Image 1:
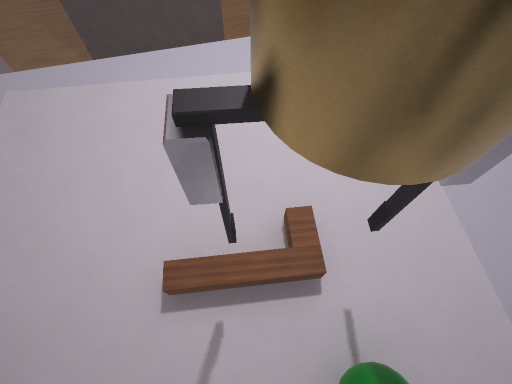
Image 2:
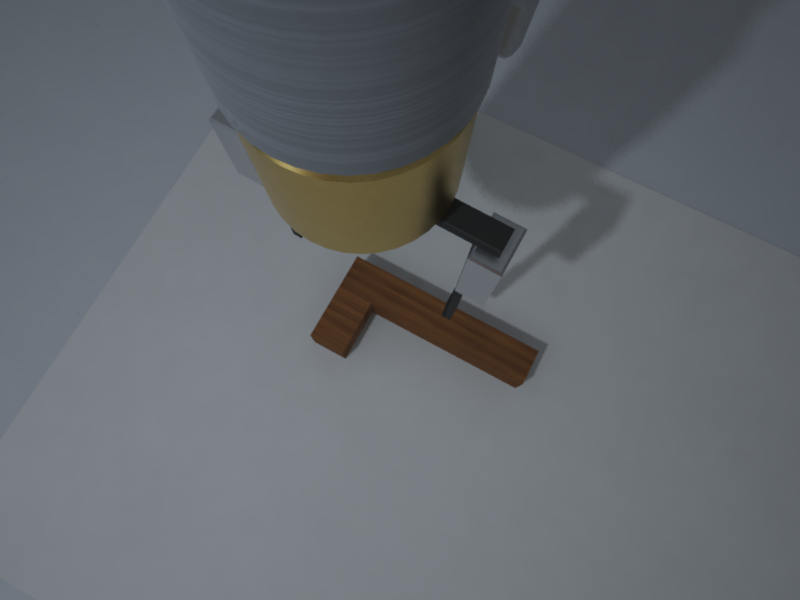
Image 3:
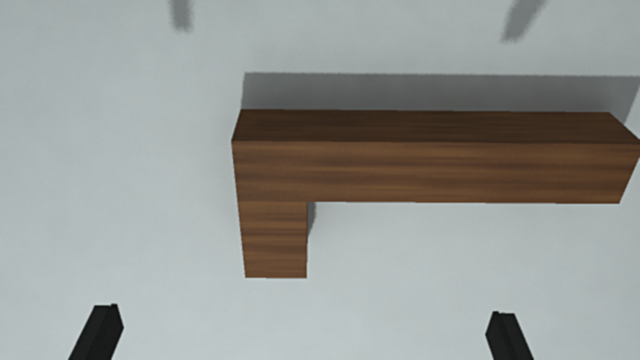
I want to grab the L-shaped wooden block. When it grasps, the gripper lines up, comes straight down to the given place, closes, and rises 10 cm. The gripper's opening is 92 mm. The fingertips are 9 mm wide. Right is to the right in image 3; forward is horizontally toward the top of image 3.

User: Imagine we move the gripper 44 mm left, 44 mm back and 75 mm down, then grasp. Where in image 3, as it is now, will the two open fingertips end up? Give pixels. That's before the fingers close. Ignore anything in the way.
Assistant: [101, 246] and [317, 251]

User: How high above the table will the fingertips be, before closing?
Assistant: 7 mm

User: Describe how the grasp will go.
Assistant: A finger catches its edge, and pushes it aside.

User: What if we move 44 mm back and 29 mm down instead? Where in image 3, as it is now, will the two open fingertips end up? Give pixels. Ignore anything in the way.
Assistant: [177, 334] and [440, 339]
